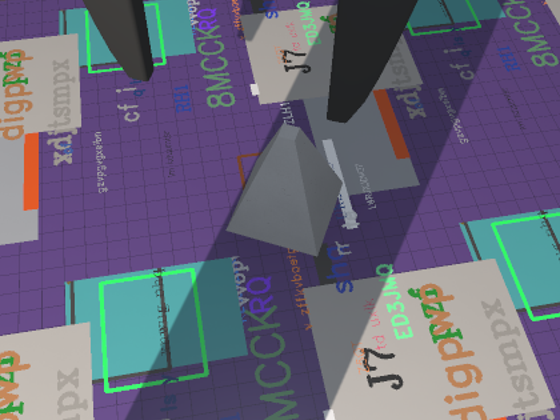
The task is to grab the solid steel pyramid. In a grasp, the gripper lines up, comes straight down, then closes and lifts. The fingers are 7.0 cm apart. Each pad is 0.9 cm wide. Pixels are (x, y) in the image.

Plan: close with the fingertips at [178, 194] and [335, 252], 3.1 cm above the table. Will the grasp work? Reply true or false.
false
